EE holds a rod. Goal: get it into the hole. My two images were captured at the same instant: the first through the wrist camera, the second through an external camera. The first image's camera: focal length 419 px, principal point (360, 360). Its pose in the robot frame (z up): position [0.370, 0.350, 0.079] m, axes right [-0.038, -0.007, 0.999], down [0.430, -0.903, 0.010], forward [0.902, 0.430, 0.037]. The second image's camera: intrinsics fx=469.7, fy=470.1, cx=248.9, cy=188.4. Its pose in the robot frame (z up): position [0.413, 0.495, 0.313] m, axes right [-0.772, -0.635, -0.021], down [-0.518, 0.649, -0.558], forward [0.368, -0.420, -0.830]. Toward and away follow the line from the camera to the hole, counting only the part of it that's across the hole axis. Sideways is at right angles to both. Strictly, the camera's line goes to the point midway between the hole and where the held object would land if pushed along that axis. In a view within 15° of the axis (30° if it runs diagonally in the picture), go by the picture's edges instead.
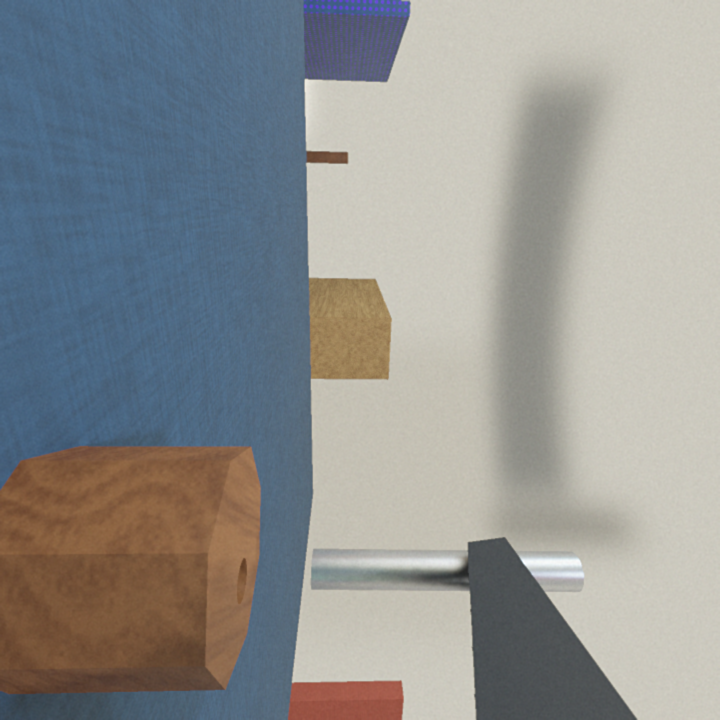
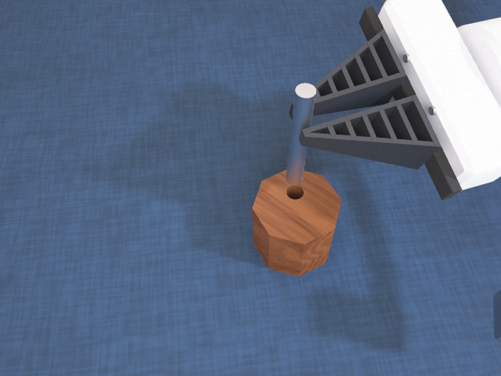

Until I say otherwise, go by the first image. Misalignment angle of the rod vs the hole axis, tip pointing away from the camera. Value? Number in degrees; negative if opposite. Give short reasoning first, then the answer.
Tip at (312, 568)
50 mm back along its center line: (487, 570)
If it were straight, that would be at (486, 567)
The difference has a component of 0.6 px nearer to the camera
At about 1.07 px/mm, that's 0.6 / 1.07 = 0.6 mm
Its rear end leans asin(0.6 / 50) = 1° that way, so its tip points further from the camera
So: 1

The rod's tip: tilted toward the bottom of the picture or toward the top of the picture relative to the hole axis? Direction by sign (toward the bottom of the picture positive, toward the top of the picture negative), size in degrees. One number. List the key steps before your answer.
Tip at (312, 568)
50 mm back along its center line: (487, 570)
If it were straight, that would be at (486, 567)
The difference has a component of 3.3 px toward the bottom of the picture
At about 3.91 px/mm, that's 3.3 / 3.91 = 0.8 mm
Its rear end leans asin(0.8 / 50) = 1° that way, so its tip points toward the top of the picture
So: -1
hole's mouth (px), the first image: (242, 580)
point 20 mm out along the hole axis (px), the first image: (313, 579)
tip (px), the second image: (294, 178)
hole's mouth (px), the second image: (295, 192)
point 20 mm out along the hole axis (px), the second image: (296, 174)
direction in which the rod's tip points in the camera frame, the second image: [0.00, 0.56, 0.83]
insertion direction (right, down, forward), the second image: [0.02, 0.56, 0.83]
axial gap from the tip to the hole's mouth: 19.5 mm
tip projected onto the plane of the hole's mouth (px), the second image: (292, 195)
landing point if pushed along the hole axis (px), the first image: (243, 569)

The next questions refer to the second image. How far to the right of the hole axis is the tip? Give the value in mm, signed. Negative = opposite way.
-1.5

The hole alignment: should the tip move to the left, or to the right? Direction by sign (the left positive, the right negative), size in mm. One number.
-1.5
